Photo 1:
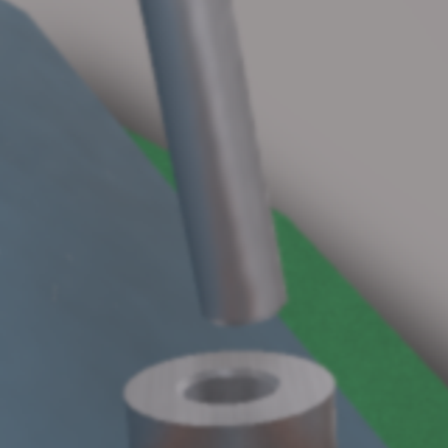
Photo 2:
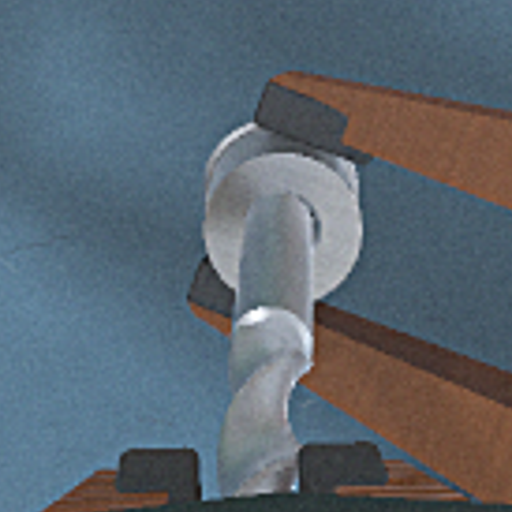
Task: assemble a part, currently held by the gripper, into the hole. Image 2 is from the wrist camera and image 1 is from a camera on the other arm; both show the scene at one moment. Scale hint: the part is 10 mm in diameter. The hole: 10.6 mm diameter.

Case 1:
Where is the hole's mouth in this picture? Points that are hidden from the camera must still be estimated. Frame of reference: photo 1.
(228, 385)
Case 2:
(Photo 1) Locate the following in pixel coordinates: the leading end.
(245, 314)
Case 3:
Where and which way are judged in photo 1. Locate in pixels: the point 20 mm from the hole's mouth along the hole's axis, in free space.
(217, 218)
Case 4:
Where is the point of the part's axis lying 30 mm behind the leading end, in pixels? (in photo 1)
(196, 59)
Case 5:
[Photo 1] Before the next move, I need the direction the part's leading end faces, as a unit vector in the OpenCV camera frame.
[0.21, 0.95, 0.23]
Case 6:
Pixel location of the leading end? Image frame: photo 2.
(278, 221)
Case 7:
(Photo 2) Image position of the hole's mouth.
(282, 230)
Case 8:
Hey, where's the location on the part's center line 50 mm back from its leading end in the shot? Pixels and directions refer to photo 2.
(270, 352)
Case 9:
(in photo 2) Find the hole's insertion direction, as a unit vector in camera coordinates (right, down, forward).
[0.14, -0.15, 0.98]
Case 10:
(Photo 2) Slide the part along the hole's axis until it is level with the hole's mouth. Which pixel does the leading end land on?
(277, 211)
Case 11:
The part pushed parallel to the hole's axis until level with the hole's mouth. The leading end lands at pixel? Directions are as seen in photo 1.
(249, 379)
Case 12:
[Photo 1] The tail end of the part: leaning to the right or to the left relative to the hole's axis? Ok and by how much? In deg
Left, 7°
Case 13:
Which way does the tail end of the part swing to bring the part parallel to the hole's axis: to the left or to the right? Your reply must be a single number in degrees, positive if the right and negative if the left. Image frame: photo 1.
7
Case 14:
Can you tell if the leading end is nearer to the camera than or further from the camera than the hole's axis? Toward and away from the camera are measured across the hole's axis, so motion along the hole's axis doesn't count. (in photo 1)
Further
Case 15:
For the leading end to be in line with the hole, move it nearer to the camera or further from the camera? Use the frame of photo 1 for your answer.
Nearer
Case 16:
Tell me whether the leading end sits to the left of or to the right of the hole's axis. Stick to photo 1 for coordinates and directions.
Right
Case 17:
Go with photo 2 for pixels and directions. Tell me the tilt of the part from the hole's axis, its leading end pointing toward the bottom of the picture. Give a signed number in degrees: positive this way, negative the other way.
-7
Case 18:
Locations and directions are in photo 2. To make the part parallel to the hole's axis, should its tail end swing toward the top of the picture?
Yes
